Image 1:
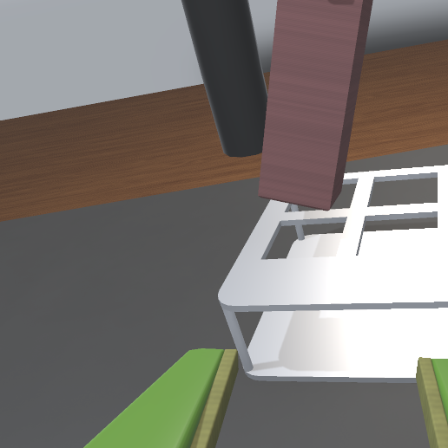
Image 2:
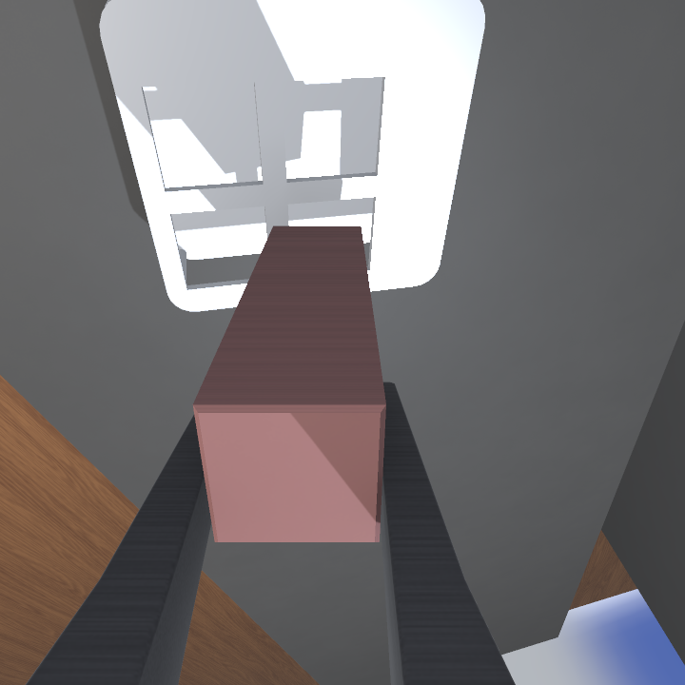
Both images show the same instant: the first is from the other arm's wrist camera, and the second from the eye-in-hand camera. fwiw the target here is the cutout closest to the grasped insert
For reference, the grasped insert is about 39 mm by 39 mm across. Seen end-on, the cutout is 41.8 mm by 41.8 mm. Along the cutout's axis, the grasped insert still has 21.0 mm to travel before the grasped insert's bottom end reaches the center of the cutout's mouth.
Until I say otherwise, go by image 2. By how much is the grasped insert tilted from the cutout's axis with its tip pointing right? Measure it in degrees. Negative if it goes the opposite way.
7
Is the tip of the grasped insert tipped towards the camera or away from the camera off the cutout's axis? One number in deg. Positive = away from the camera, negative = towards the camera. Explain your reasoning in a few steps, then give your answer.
Tip at [318, 267]
50 mm back along its center line: [313, 310]
If it were straight, that would be at [341, 339]
The difference has a component of 31.1 px towards the camera
At about 1.92 px/mm, that's 31.1 / 1.92 = 16.2 mm
Its tail end leans asin(16.2 / 50) = 19° that way, so its tip points away from the camera
So: 19
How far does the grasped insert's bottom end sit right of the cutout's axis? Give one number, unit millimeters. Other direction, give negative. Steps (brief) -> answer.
Tip at [318, 267], cutout at [331, 239]
Gap along the axis ≈ 21.0 mm
Pushed straight in, it lands at [310, 242]
Its miss has a component of 21.6 px left
Scale that way ≈ 2.03 px/mm
Offset = 21.6 / 2.03 = 10.6 mm
So: -10.6
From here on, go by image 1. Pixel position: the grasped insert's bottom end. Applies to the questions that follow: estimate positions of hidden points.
[301, 195]
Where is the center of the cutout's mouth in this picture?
[305, 237]
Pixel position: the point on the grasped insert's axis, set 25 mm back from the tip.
[307, 151]
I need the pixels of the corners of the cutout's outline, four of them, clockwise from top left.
[280, 220], [347, 216], [335, 256], [260, 259]
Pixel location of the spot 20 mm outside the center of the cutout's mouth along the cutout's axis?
[298, 206]
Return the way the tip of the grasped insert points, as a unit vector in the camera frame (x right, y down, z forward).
[-0.15, 0.91, 0.39]
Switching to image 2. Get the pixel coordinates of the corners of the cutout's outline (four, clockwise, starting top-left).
[287, 204], [375, 197], [370, 270], [291, 278]
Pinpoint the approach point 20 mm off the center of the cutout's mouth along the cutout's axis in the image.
[340, 262]
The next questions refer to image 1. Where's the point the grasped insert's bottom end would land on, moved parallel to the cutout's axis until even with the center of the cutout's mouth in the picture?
[308, 227]
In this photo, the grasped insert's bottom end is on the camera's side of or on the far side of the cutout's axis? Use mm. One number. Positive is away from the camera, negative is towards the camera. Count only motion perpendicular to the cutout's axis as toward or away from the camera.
10.5
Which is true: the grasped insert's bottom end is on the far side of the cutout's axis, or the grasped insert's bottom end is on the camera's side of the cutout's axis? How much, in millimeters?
10.5 mm to the far side
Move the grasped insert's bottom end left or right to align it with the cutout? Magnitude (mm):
2.8 mm left
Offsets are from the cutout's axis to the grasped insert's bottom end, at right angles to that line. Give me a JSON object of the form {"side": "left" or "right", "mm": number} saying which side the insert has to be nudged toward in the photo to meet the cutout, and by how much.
{"side": "left", "mm": 2.8}
